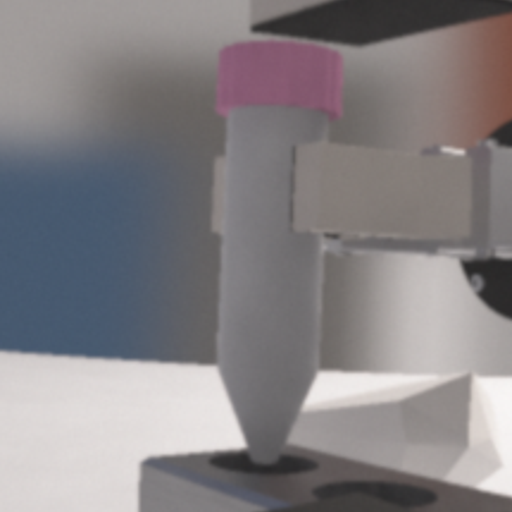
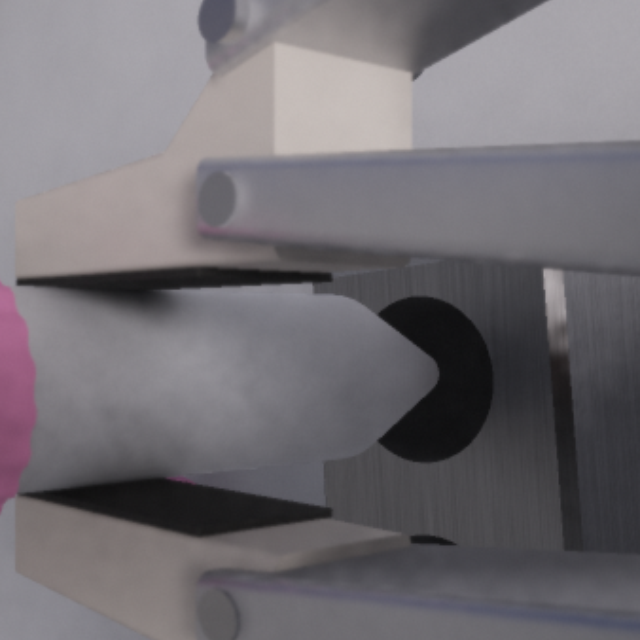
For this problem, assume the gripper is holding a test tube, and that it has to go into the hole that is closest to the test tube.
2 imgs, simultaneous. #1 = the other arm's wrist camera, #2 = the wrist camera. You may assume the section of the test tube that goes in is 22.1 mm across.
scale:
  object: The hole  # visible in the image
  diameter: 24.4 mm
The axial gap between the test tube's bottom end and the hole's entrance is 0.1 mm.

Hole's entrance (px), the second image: (418, 379)
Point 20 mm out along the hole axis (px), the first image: (266, 372)
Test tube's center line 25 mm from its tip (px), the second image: (304, 377)
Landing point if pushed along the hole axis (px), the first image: (264, 461)
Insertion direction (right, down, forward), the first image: [-0.04, 1.00, -0.05]
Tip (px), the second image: (422, 373)
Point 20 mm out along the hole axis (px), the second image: (325, 383)
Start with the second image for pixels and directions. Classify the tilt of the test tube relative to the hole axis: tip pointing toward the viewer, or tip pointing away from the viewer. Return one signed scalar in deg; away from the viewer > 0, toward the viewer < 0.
0
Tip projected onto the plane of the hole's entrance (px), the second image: (423, 373)
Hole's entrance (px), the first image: (263, 462)
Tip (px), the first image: (264, 461)
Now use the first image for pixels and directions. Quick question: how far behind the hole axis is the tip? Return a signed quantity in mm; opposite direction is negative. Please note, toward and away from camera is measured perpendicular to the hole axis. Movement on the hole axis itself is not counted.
1.2
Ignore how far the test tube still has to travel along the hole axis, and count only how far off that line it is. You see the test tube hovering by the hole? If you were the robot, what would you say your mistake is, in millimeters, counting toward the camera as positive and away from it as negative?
-1.2 mm
